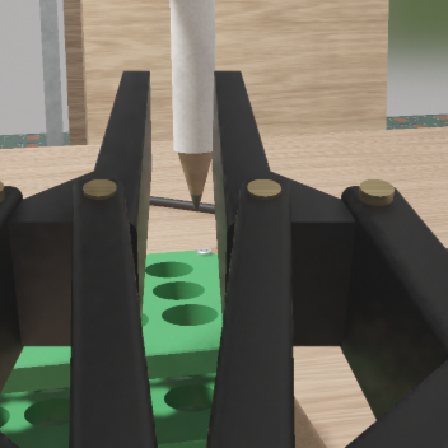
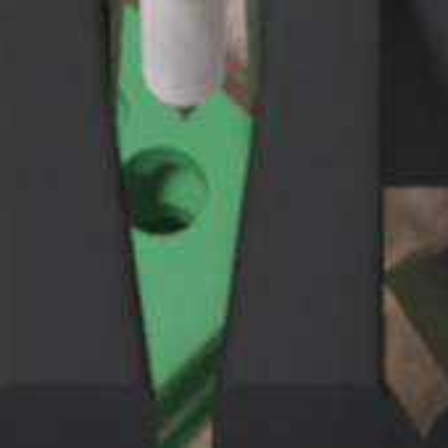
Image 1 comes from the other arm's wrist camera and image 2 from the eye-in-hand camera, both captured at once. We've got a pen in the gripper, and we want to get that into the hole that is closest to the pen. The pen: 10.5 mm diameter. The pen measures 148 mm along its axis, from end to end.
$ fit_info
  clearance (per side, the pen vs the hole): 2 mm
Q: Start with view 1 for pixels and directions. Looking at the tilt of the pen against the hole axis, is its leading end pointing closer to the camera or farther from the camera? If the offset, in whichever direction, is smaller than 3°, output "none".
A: none
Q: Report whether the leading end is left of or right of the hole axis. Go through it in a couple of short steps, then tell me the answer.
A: Leading end at (196, 208), hole at (189, 314)
Gap along the axis ≈ 28.7 mm
Pushed straight in, it lands at (198, 319)
Its miss has a component of 9.0 px right
Scale that way ≈ 3.96 px/mm
Offset = 9.0 / 3.96 = 2.3 mm
Final answer: right
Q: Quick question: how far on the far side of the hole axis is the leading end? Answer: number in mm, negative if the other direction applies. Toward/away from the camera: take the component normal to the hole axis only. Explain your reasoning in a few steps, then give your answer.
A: View 1: leading end at (196, 208), hole at (189, 314)
View 2: leading end at (184, 117), hole at (161, 190)
Let g be the gap along the axis, d the offset away from view 1's camera, and s the offset to the right in view 1
s ≈ 2.3 mm
In view 1 it looks 25.4 mm out along the axis: 0.93 g + 0.38 d = 25.4
In view 2 it looks 9.6 mm out along the axis: 0.38 g + 0.78 d + 0.49 s = 9.6
Solving: g = 28.6 mm, d = -3.1 mm
Final answer: -3.1
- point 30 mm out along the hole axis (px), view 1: (187, 200)
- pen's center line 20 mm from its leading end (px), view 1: (195, 127)
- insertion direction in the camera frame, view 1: [0.02, 0.98, 0.18]
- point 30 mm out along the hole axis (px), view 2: (158, 104)
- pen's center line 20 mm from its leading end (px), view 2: (184, 49)
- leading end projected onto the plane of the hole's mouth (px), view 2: (184, 198)
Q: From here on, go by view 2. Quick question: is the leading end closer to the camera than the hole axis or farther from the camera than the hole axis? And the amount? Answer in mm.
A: 1.3 mm closer
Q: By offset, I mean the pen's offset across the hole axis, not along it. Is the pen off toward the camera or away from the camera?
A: toward the camera
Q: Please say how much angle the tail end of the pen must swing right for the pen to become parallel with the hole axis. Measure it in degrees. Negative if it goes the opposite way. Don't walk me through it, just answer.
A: 0
